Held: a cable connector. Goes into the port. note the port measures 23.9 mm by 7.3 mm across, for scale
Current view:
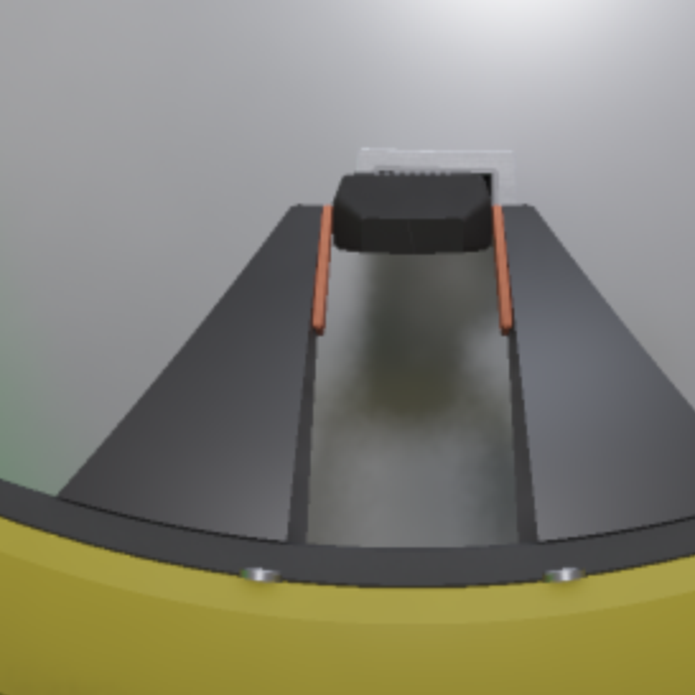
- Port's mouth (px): x=434, y=189
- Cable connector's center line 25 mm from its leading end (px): x=412, y=227
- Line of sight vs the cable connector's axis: 17°
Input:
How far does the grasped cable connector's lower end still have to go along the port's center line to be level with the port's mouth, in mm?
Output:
Hard to tell when looking along the axis: about 0 to 16 mm. A side view would settle it.
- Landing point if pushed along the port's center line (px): x=414, y=188
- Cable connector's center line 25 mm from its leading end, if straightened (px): x=397, y=180
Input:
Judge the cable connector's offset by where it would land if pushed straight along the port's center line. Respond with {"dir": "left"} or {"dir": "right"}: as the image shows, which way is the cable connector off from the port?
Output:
{"dir": "left"}
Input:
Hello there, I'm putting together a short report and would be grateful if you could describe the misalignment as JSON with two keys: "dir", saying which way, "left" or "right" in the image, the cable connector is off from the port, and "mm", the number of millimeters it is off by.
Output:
{"dir": "left", "mm": 4}
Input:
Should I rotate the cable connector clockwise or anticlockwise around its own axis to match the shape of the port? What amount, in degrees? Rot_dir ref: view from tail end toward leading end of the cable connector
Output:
Clockwise, 2°
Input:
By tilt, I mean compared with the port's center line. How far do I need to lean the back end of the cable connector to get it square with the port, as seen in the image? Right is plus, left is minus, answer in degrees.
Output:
-6°
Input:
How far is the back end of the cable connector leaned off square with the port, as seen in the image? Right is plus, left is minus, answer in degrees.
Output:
6°
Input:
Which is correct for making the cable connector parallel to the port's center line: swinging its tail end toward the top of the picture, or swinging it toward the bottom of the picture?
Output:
Up
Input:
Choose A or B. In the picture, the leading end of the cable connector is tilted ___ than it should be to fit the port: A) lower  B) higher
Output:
B
